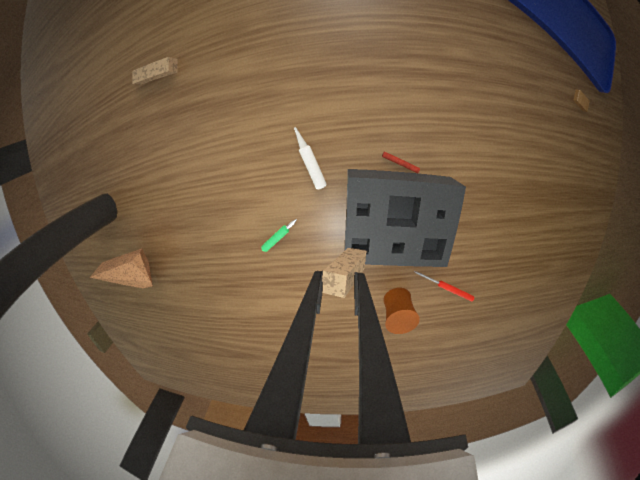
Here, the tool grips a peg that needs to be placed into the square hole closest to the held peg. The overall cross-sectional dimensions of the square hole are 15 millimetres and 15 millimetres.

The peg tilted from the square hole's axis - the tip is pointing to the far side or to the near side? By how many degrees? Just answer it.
Far side, 14°

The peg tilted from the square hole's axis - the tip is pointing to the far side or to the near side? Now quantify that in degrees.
Far side, 14°

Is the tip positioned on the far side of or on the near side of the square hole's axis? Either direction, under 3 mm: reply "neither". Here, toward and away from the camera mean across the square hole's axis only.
neither

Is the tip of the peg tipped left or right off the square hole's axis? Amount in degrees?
Right, 16°

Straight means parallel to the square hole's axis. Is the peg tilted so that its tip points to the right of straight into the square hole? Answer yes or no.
yes

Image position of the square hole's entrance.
[360, 246]

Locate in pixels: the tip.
[356, 258]

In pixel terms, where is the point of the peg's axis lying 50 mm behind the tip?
[333, 284]

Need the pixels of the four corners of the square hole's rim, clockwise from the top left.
[351, 237], [370, 238], [368, 254], [350, 253]

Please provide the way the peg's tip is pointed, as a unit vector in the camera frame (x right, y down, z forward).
[0.42, -0.24, 0.88]

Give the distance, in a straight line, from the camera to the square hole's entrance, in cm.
20.9 cm

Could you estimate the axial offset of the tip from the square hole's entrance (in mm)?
17.2 mm

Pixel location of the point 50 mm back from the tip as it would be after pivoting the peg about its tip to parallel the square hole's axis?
[358, 301]

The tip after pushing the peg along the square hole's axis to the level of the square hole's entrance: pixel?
[355, 247]
